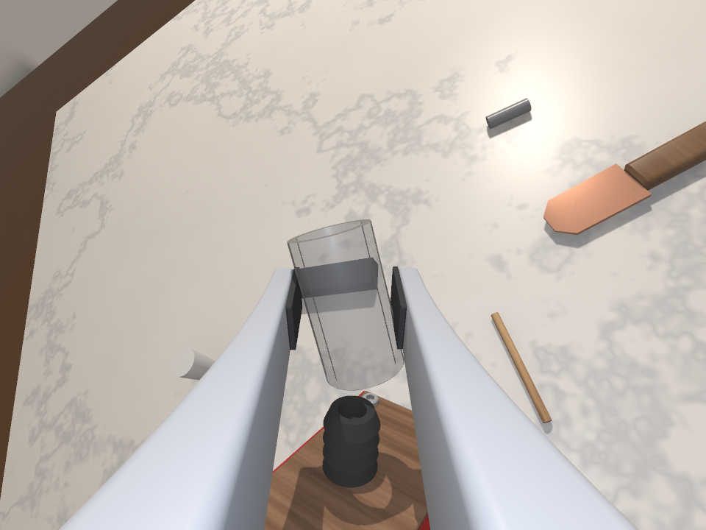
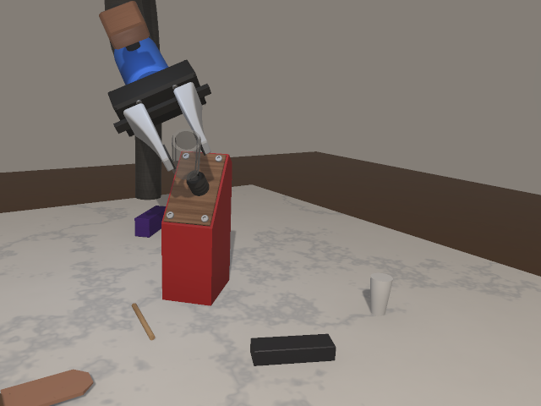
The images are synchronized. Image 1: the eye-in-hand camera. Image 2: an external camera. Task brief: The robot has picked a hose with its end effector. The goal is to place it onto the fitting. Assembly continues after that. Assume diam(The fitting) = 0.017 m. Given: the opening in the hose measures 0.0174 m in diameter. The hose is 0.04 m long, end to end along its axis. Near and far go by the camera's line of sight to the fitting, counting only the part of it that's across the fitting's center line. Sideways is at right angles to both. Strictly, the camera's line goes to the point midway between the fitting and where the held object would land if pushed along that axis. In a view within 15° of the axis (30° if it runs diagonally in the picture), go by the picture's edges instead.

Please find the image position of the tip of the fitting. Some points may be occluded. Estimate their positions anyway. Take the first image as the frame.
[352, 409]

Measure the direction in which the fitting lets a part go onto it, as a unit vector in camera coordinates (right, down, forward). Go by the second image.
[0.11, 0.44, 0.89]

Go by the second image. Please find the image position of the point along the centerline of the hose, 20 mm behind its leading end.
[186, 154]

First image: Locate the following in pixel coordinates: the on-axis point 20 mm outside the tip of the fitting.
[355, 348]

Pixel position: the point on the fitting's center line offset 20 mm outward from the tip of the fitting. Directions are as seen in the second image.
[187, 165]

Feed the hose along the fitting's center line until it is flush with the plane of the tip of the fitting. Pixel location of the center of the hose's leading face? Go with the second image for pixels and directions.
[190, 177]

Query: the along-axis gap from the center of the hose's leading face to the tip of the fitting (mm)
14.6

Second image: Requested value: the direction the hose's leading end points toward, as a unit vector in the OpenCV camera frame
[-0.17, 0.49, 0.86]

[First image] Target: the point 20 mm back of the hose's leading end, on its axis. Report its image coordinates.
[347, 301]

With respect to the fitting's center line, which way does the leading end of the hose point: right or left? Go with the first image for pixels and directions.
right

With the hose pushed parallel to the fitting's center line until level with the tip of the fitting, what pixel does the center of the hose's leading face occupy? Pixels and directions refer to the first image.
[362, 412]

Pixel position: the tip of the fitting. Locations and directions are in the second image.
[194, 176]

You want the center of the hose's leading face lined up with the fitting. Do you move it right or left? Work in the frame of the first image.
left

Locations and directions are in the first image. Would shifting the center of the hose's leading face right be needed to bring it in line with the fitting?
no

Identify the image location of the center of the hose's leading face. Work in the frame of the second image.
[185, 168]

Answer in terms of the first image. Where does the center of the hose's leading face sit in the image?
[365, 368]

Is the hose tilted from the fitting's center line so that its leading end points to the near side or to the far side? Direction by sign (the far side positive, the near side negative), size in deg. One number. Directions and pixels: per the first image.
-3.5

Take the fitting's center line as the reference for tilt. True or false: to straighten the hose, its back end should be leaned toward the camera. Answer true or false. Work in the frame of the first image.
true
